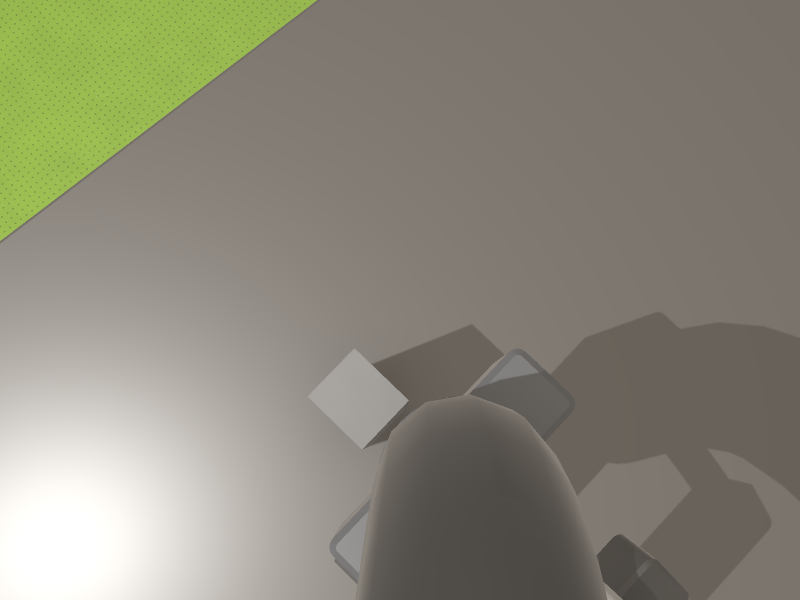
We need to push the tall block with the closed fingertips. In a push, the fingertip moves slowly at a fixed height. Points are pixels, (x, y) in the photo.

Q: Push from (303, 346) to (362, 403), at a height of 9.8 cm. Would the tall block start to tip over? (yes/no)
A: yes
